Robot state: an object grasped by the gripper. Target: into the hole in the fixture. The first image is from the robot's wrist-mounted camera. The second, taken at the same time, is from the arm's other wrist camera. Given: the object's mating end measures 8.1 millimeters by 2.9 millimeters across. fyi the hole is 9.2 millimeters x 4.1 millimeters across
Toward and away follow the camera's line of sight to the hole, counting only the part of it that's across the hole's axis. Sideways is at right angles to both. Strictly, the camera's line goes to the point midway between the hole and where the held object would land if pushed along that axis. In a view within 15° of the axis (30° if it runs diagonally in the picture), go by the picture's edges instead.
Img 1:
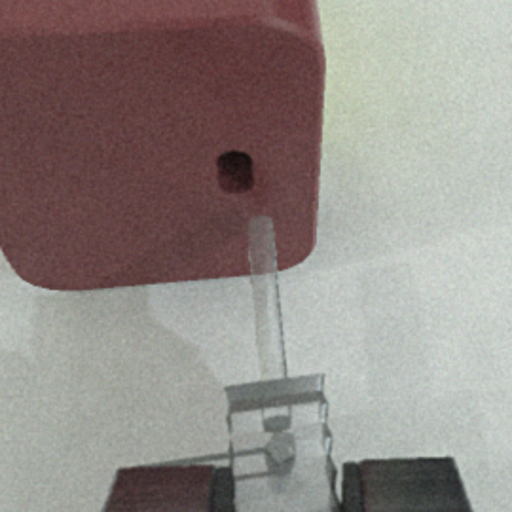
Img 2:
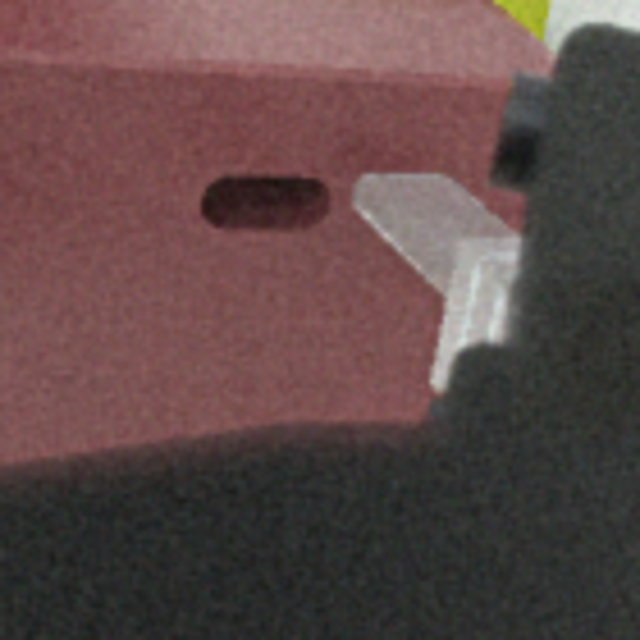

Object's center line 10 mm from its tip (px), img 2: [468, 252]
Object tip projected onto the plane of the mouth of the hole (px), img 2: [388, 174]
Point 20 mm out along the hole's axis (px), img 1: [242, 346]
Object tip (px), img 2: [403, 192]
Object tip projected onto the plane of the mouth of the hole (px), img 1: [258, 208]
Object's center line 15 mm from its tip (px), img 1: [271, 356]
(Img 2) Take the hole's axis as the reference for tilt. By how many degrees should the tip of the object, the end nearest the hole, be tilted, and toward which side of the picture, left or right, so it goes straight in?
4° to the right
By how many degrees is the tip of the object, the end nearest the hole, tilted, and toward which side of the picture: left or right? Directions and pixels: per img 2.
4° to the left
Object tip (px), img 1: [259, 229]
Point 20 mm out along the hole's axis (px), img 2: [366, 343]
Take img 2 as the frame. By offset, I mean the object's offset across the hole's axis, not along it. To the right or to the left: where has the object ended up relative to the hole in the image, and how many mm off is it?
To the right, 7.8 mm
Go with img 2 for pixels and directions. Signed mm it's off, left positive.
-7.8 mm
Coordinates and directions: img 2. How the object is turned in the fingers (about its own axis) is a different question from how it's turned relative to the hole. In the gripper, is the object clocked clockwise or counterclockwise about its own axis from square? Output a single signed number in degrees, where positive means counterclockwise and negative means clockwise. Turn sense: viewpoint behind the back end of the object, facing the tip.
-1
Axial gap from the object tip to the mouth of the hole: 3.0 mm
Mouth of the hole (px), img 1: [235, 173]
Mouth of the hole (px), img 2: [267, 203]
